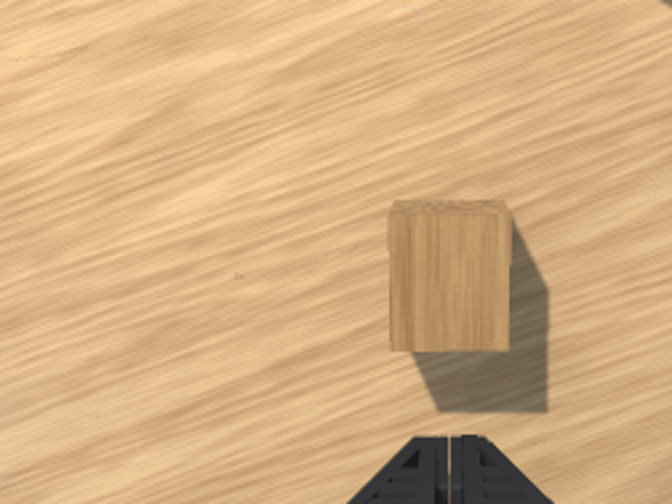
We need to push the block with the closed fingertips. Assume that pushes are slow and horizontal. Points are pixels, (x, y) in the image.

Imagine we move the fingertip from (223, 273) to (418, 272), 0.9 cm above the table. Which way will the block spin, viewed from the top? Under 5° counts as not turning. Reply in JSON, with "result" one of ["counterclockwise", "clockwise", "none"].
{"result": "none"}
